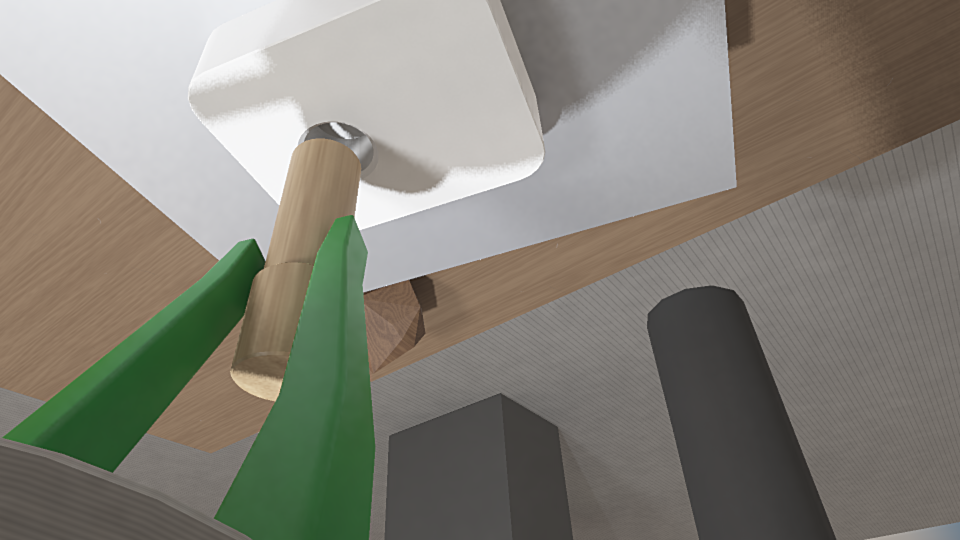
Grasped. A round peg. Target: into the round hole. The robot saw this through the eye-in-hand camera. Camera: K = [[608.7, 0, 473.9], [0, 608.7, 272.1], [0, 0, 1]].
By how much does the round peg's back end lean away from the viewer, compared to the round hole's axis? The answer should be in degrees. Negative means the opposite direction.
1

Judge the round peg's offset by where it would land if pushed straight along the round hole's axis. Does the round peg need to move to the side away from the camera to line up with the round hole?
Yes
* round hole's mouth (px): x=338, y=153
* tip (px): x=326, y=165
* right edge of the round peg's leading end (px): x=360, y=172
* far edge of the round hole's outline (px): x=334, y=178
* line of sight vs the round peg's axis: 44 deg
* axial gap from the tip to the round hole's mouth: 8 mm
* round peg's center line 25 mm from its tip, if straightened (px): x=315, y=237
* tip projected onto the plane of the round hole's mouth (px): x=329, y=146
